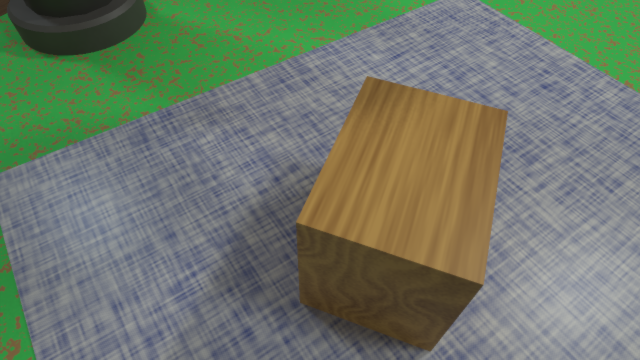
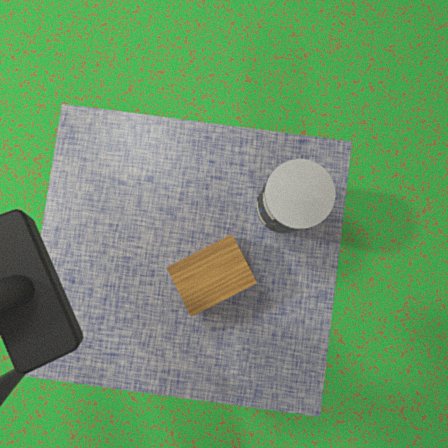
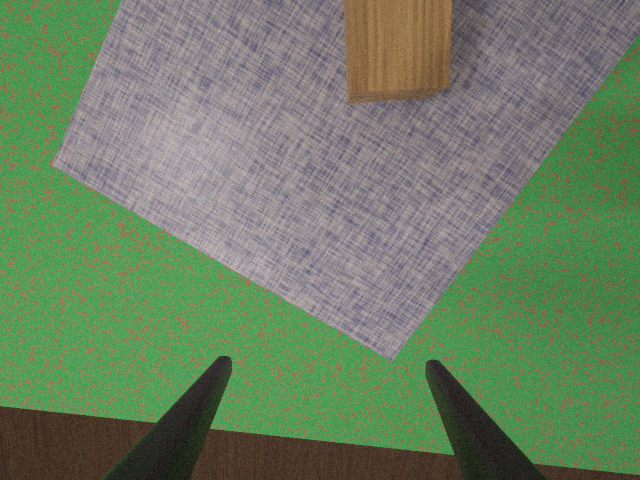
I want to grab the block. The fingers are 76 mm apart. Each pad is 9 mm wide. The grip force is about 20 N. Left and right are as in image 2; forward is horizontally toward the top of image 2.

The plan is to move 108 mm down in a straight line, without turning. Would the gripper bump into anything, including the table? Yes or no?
No
